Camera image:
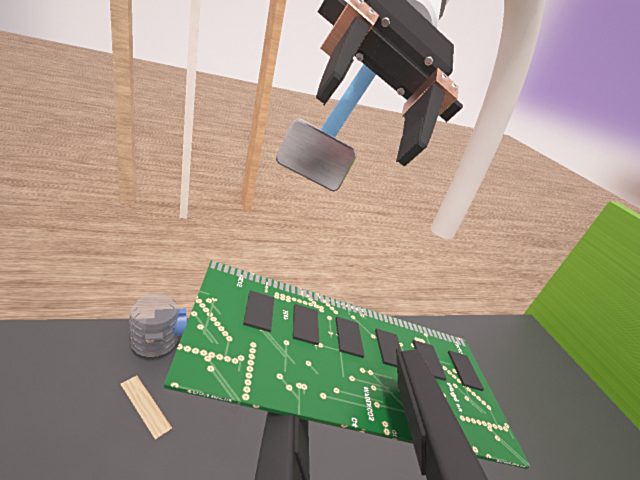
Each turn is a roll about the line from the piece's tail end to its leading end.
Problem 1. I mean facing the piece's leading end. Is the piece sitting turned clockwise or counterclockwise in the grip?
counterclockwise

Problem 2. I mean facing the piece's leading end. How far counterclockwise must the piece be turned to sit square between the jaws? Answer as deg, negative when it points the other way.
-32

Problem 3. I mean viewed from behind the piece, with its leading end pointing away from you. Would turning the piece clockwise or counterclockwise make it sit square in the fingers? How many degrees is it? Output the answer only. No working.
counterclockwise, 32 deg

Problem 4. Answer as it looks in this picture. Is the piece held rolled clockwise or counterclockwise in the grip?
clockwise
